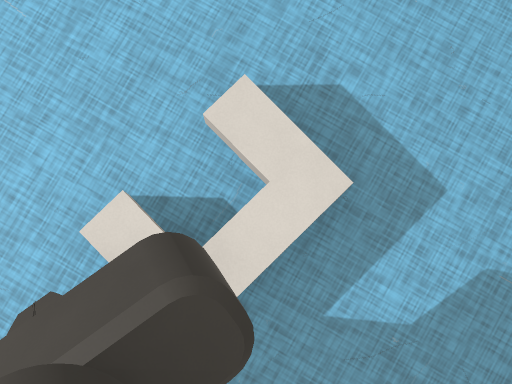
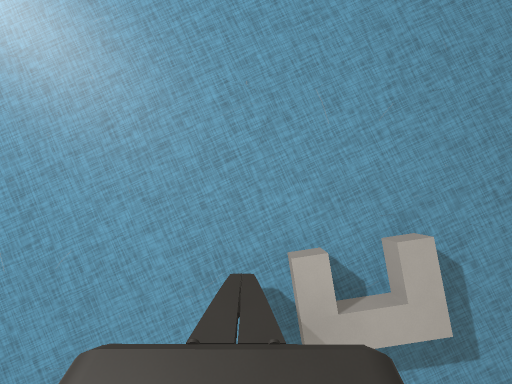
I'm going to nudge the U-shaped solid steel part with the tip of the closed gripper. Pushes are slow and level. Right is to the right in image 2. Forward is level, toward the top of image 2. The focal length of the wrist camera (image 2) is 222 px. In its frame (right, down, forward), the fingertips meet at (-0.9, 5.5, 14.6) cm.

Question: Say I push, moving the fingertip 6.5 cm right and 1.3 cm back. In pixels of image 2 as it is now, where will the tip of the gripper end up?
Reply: (342, 295)

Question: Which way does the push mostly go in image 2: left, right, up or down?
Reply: right

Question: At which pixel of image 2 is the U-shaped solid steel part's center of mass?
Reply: (365, 299)

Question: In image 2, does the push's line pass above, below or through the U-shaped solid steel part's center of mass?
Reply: Through it

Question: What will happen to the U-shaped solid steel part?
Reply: It slides along with almost no turn.

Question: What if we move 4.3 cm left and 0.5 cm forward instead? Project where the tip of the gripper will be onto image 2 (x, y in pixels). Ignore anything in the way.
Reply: (177, 267)

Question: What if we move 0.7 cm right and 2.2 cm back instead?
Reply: (253, 310)

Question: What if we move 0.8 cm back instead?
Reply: (242, 288)
